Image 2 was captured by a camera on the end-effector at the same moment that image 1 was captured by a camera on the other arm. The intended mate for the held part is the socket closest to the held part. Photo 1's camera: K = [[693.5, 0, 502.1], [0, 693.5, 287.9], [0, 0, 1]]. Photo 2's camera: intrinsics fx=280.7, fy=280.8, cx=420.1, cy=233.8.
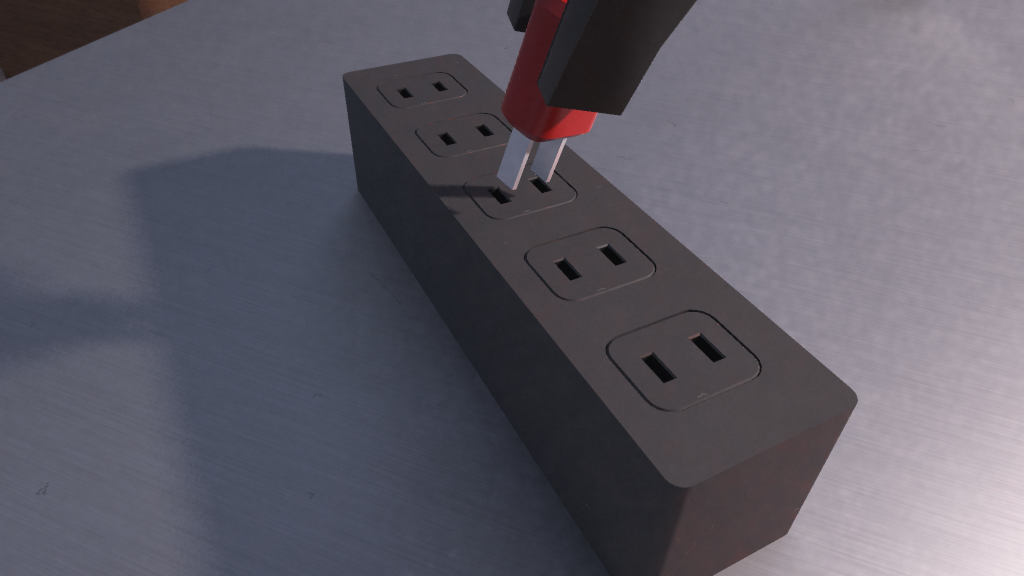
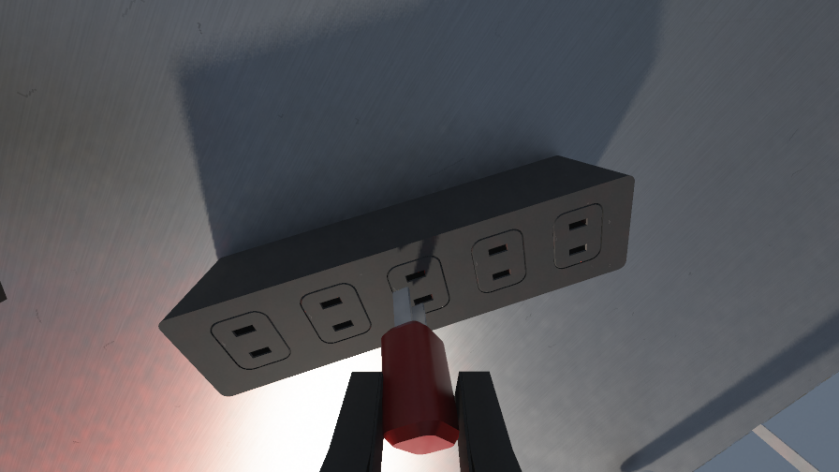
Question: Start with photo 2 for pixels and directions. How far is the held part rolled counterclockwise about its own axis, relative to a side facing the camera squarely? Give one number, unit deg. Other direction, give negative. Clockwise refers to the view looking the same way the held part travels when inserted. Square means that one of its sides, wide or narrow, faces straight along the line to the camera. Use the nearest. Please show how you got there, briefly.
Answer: Across its tip, its midline runs from (401, 301) to (415, 295)
Square to the camera, that would run from (400, 299) to (416, 297)
So it's rolled about 24° counterclockwise
So: +24
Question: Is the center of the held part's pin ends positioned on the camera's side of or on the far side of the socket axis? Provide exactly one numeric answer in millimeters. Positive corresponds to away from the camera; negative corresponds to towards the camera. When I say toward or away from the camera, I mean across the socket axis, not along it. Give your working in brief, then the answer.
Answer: Photo 2: tip at (408, 298), socket at (419, 288)
Photo 1: tip at (523, 180), socket at (519, 189)
Let g be the gap along the axis, d the offset away from photo 2's camera, and s the offset to the right in photo 2
s ≈ -5.2 mm
In photo 2 it looks 2.4 mm out along the axis: 0.61 g + 0.79 d + 0.03 s = 2.4
In photo 1 it looks 0.7 mm across the axis (right is positive): 0.9 d - 0.44 s = 0.7
Solving: g = 6.5 mm, d = -1.8 mm
So: -1.8
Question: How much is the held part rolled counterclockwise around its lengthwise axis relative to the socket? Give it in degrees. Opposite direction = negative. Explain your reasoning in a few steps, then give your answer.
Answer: Across its tip, its midline runs from (401, 301) to (415, 295)
Matched to the socket, that would run from (401, 299) to (416, 296)
So it's rolled about 14° counterclockwise
So: +14
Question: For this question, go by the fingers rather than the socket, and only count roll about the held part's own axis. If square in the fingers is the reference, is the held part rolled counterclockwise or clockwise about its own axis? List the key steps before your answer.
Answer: Across its tip, its midline runs from (401, 301) to (415, 295)
Square in the fingers, that would run from (400, 298) to (416, 297)
So it's rolled about 26° counterclockwise
So: counterclockwise
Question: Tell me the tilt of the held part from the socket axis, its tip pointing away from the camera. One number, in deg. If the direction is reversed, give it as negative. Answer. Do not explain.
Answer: -15
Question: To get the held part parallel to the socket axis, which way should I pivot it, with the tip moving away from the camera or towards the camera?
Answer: away
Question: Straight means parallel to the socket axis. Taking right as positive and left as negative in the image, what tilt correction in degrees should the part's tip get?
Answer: -6°
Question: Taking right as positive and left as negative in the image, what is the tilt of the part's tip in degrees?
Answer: 6°
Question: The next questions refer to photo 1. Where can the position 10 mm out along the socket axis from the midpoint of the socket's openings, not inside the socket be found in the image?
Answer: (521, 157)
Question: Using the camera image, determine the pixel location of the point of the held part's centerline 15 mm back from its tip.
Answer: (541, 130)
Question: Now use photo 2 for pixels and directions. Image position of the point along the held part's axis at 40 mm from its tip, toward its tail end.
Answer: (421, 414)
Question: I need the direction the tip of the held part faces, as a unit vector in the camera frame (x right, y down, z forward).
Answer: [-0.12, -0.66, 0.75]
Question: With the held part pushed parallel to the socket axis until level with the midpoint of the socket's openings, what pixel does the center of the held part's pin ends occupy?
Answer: (406, 288)
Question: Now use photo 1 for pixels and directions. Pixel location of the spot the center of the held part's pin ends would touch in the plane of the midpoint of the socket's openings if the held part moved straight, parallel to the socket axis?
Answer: (522, 200)
